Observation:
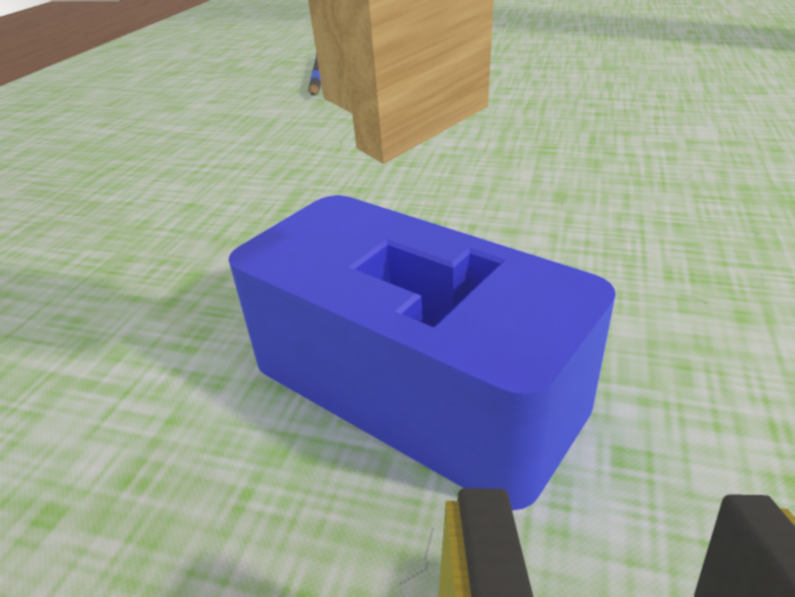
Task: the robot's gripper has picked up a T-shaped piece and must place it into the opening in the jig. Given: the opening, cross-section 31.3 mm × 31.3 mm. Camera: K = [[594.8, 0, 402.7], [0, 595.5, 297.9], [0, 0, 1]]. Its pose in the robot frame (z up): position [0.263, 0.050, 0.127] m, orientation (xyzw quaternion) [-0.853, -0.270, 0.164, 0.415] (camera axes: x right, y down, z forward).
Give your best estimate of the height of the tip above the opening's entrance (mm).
42 mm

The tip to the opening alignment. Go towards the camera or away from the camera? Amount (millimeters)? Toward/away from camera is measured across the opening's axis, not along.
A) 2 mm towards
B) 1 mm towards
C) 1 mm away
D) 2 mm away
A

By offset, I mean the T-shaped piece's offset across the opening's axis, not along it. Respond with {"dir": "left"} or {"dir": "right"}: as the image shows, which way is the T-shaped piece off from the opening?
{"dir": "left"}

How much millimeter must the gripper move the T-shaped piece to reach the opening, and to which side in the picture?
4 mm to the right

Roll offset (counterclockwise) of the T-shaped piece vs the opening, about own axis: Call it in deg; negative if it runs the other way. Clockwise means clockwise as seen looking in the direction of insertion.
-11

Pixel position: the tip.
(389, 109)

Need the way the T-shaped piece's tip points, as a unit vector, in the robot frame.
[-0.09, 0.12, -0.99]

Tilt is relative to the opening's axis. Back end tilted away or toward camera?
toward

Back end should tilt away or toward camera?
away

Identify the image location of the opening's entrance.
(417, 270)

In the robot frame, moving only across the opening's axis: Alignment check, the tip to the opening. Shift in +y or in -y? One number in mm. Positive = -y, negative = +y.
-1

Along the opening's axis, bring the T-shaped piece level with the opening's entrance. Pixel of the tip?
(400, 268)

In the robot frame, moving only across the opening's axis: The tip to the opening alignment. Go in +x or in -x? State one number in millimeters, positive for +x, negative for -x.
5

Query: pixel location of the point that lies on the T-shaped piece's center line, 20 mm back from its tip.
(382, 14)

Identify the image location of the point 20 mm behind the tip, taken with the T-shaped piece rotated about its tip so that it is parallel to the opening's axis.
(382, 10)

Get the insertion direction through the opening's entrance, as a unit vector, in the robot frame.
[0.00, 0.00, -1.00]

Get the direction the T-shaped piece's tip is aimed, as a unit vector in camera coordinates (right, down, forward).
[0.05, 0.70, 0.71]

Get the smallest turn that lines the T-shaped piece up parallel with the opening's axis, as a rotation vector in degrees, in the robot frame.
[-7, -5, 0]
